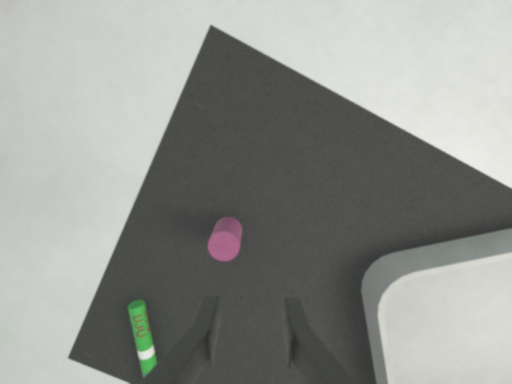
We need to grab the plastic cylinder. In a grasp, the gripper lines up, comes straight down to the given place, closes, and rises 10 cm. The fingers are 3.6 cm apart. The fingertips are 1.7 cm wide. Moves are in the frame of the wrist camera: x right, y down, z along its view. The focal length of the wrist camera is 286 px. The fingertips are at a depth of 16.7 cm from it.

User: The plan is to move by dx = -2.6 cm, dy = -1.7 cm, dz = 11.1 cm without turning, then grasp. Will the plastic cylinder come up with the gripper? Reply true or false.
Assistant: true

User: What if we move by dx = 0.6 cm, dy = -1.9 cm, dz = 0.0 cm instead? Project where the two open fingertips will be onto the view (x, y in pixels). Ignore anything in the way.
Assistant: (231, 276) and (293, 277)

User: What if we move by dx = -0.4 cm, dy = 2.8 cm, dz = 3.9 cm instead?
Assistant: (222, 325) and (272, 326)
